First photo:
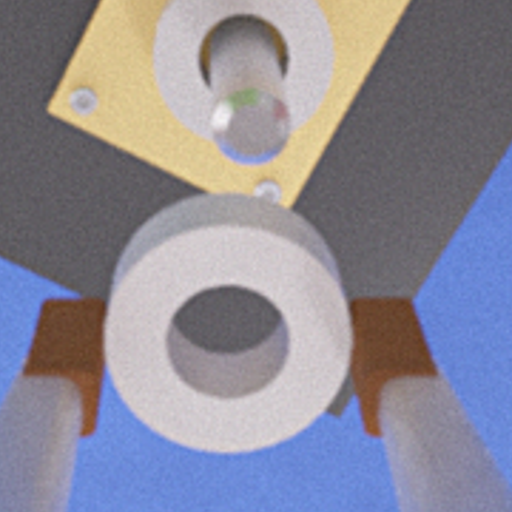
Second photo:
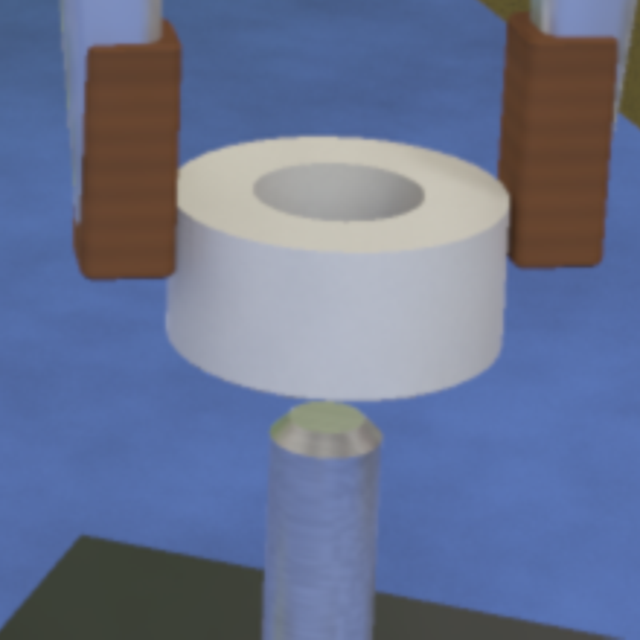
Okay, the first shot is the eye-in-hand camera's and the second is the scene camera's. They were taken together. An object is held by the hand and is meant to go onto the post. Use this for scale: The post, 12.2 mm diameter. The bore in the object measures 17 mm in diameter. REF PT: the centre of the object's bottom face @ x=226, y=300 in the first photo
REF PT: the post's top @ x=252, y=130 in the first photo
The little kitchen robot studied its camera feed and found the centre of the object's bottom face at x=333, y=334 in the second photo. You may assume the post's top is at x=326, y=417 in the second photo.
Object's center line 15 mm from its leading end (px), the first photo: x=227, y=342
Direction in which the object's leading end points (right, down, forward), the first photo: [0.00, -0.37, 0.93]
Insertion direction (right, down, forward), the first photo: [0.00, -0.38, 0.93]
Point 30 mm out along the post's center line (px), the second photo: x=338, y=155
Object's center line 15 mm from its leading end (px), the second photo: x=338, y=192
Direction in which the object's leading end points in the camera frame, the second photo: [-0.02, 0.97, 0.26]
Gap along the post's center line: 18.4 mm
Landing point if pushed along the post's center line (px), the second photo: x=326, y=502
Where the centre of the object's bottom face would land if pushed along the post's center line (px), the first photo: x=224, y=256
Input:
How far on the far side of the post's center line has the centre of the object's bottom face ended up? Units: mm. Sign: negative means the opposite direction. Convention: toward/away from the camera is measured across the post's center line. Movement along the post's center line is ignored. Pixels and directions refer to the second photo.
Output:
-20.8
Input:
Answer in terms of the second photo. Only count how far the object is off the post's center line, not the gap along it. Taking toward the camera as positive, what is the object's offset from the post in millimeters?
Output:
20.8 mm
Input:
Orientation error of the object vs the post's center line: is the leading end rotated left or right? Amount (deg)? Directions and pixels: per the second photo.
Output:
0 degrees
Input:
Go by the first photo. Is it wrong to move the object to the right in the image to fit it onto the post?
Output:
No
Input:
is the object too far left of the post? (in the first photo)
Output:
yes
